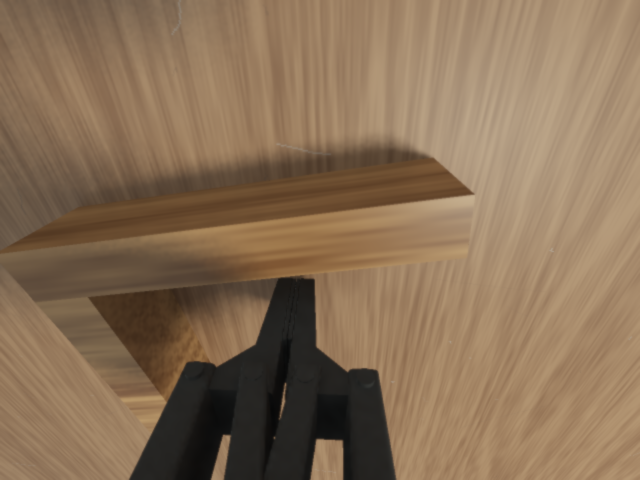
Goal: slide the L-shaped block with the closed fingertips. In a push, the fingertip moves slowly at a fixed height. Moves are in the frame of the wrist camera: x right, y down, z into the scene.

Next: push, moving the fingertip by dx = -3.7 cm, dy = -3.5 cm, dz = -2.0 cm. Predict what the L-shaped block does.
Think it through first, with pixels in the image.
The push goes from (297, 300) to (179, 208).
In the image, it goes mostly left.
The center of mass is at (197, 285). Projected to the push's height, it's at (204, 274).
The push's line passes above the center of mass.
Pushing left, above the center of mass, turns it counterclockwise.
Answer: It slides, and turns counterclockwise by about 20° (seen from above).
